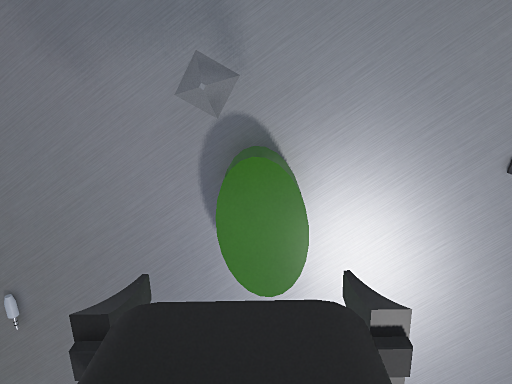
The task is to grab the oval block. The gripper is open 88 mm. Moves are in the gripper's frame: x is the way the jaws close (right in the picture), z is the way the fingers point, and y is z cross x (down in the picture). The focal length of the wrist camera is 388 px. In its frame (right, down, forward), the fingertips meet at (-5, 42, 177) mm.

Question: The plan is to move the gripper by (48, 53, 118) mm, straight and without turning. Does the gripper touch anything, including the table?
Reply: Yes.
